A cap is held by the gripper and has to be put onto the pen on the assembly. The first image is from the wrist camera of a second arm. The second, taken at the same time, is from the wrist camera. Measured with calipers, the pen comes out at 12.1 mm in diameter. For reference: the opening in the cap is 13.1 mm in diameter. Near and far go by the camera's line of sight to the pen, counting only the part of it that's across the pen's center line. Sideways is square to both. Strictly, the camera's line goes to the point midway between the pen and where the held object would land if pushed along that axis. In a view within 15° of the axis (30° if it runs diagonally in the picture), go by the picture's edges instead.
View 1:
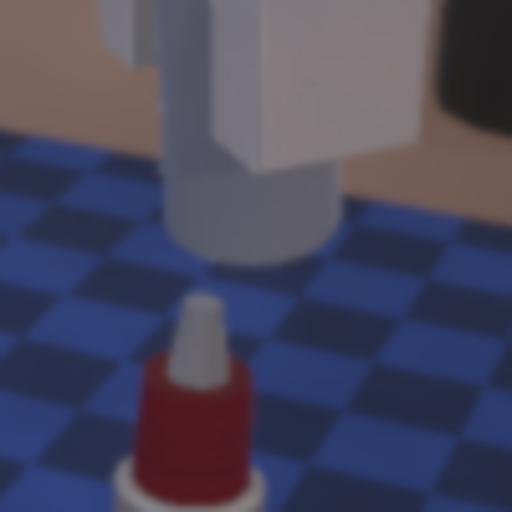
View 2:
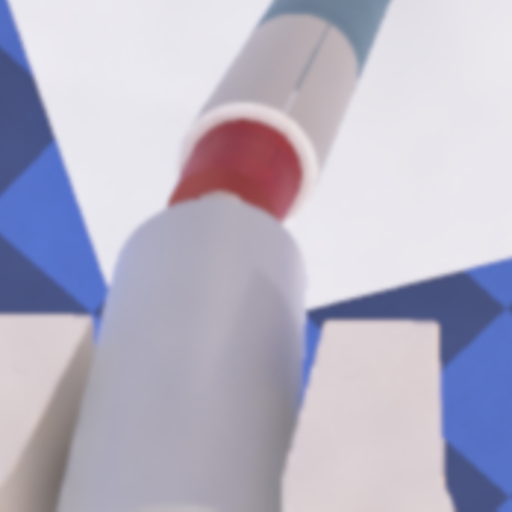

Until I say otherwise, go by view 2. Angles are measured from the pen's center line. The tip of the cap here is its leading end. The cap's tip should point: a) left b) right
b
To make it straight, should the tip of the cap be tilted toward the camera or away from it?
The tip should be tilted 5° away from the camera.
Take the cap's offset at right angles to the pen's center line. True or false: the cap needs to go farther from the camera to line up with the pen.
True
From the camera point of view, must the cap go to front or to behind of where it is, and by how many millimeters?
To behind, 4.0 mm
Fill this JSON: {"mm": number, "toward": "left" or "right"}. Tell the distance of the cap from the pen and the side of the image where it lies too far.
{"mm": 1.6, "toward": "right"}
